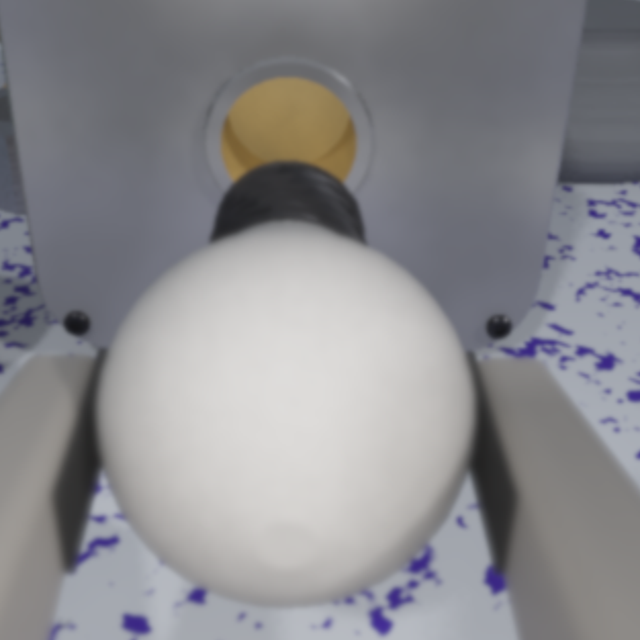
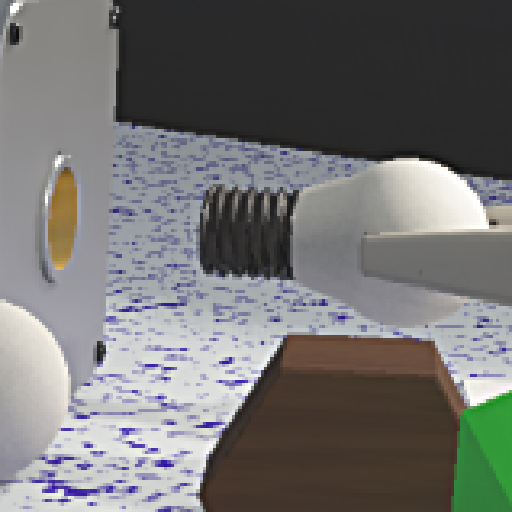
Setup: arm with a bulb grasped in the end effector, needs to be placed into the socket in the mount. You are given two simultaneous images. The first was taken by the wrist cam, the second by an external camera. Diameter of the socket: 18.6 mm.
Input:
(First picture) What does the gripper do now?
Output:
It's lined up and straight, so slide it straight in.
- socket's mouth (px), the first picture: (288, 145)
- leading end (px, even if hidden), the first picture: (288, 228)
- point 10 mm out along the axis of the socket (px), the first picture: (288, 173)
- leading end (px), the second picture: (208, 229)
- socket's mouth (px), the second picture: (63, 219)
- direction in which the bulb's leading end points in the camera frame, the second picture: [-0.98, -0.06, 0.19]
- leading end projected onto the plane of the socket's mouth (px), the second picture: (63, 218)
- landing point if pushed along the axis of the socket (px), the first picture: (288, 145)
